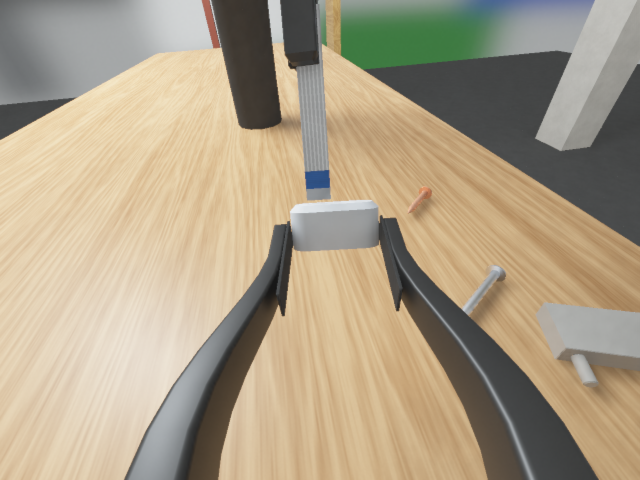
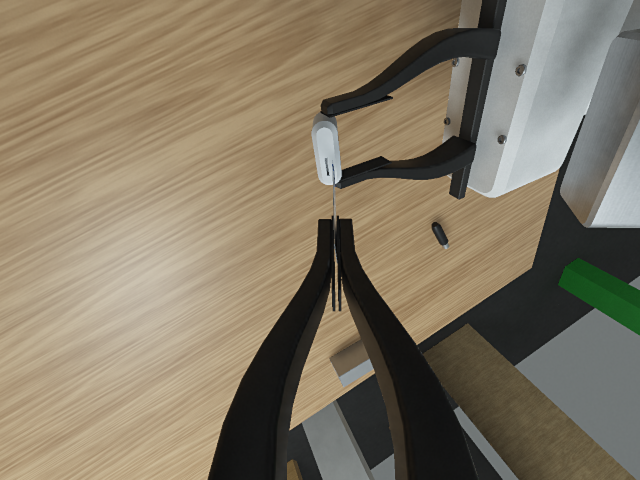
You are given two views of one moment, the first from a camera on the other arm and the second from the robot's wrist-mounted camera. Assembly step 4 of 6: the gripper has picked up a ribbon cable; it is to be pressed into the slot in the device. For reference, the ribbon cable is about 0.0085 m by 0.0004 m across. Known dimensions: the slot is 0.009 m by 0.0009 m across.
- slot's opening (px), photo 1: [320, 203]
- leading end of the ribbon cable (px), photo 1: [318, 199]
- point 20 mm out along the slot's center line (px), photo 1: [316, 145]
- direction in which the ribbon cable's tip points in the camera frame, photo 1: [0.07, 0.97, 0.24]
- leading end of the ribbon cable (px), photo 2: [333, 168]
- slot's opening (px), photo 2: [327, 166]
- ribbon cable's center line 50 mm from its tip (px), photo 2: [335, 236]
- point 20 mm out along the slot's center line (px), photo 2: [326, 188]
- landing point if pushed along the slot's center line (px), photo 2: [333, 166]
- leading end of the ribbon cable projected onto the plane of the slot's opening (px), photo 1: [319, 204]
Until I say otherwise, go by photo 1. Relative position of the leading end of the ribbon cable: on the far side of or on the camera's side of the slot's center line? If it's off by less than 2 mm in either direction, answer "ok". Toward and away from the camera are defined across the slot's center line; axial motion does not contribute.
camera's side
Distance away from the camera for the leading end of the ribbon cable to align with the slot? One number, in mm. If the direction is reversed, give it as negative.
+3.1
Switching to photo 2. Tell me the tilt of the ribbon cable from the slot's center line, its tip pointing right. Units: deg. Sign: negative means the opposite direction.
0
